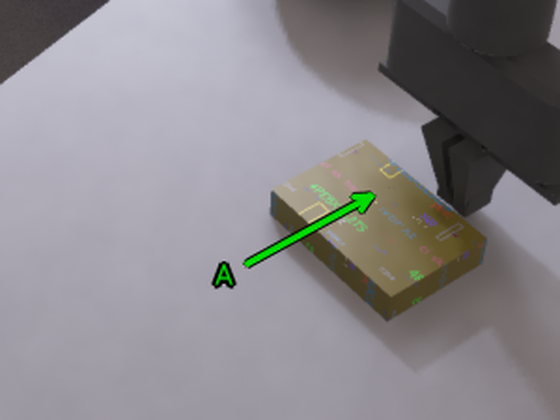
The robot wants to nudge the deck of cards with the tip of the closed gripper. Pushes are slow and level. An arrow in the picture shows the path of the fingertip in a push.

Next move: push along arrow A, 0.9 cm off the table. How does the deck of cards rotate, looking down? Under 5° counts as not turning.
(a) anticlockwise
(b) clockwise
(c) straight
b
